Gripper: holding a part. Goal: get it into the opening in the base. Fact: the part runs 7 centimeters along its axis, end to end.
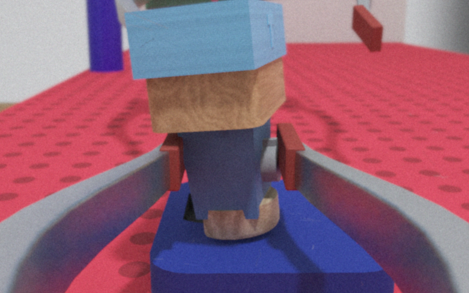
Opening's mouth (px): [212, 205]
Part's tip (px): [238, 222]
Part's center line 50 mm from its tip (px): [222, 72]
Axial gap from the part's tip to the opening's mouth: 1.2 mm
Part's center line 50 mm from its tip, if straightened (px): [237, 72]

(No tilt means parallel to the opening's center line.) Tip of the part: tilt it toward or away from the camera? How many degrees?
Away, 3°

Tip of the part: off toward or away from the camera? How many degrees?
Toward, 3°

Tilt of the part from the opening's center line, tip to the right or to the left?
Right

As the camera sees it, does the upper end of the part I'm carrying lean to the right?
No

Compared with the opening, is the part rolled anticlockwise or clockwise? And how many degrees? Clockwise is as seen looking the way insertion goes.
Clockwise, 14°

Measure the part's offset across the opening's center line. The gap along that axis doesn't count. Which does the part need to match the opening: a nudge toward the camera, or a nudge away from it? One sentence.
It needs a nudge away from the camera.
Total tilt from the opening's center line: 6°
